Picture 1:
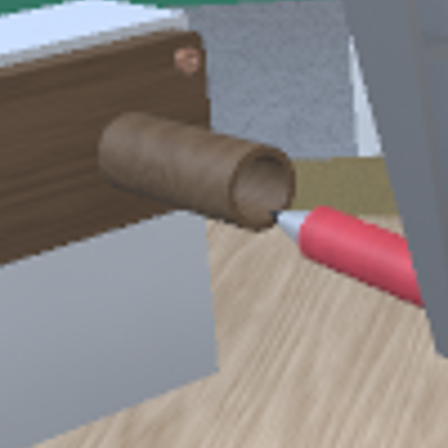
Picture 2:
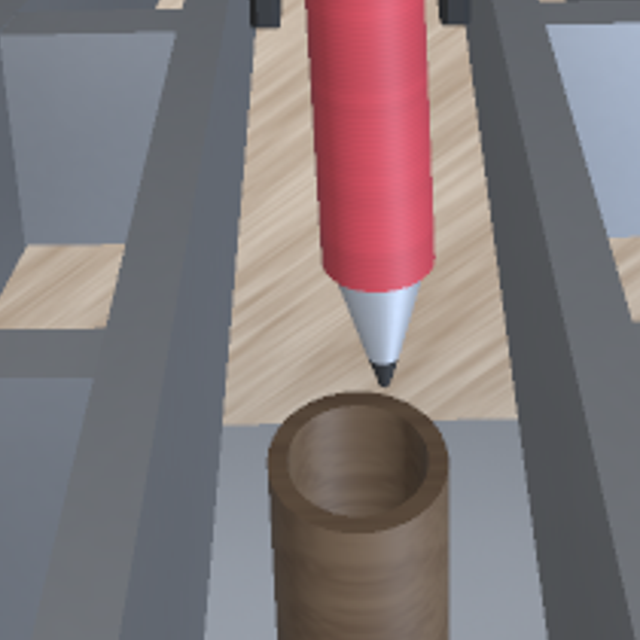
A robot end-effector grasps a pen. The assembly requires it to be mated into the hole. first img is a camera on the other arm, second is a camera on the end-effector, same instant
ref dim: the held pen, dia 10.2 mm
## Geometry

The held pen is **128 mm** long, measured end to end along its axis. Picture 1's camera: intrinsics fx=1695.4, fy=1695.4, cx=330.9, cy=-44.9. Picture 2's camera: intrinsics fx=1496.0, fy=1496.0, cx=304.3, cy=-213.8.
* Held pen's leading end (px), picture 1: (271, 213)
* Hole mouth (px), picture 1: (262, 188)
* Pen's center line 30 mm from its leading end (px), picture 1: (382, 259)
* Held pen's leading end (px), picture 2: (384, 384)
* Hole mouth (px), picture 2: (357, 458)
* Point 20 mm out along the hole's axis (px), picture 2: (352, 282)
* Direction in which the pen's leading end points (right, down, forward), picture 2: [0.06, 0.96, 0.28]
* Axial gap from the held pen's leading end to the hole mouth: 5.7 mm
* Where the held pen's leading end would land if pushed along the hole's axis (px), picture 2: (385, 431)
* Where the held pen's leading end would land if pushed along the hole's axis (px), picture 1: (252, 208)
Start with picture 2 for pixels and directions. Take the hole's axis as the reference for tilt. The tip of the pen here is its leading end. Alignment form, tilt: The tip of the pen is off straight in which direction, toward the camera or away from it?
The tip is off straight by 5° toward the camera.
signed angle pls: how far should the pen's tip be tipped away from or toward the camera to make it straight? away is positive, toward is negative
+5°
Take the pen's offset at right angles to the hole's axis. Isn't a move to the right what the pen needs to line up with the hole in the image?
No
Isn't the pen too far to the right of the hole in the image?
Yes
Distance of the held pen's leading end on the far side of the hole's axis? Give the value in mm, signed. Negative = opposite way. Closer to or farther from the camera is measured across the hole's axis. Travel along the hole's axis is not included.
3.2
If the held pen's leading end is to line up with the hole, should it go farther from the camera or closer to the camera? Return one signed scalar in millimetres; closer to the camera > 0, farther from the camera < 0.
3.2
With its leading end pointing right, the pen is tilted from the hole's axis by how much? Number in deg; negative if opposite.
1
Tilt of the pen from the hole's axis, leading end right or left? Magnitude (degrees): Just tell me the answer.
Right, 1°
